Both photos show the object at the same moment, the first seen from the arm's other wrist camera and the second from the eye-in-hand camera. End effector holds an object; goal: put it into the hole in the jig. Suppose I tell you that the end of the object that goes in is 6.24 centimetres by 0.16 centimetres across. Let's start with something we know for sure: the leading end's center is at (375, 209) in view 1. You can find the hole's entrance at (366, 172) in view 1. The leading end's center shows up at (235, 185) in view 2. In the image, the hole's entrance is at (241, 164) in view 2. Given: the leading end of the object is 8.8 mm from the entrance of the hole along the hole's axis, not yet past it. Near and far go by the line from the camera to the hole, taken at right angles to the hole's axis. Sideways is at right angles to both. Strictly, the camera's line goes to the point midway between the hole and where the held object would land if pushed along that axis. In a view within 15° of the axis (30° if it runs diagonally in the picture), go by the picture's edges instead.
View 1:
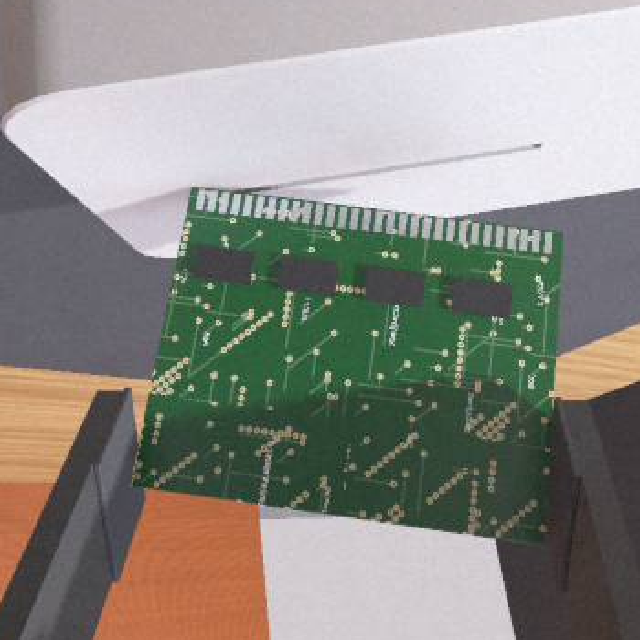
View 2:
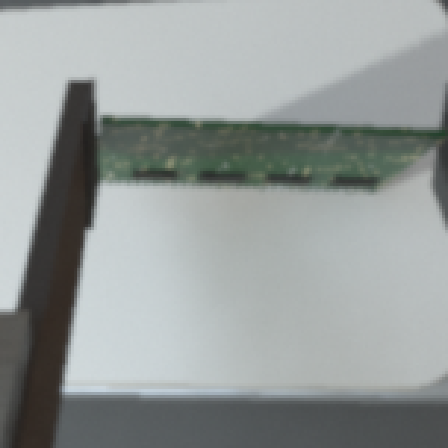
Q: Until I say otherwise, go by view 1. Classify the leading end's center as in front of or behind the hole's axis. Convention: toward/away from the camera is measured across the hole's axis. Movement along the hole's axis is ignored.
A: in front

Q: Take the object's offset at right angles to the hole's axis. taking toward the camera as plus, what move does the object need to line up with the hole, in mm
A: -7 mm
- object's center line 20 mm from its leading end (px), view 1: (359, 329)
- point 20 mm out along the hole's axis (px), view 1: (384, 283)
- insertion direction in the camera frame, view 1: [-0.15, -0.93, 0.33]
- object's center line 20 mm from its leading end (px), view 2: (250, 163)
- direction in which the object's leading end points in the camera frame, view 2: [-0.10, 0.24, 0.97]
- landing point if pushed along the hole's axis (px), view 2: (240, 193)
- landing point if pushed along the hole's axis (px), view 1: (367, 160)
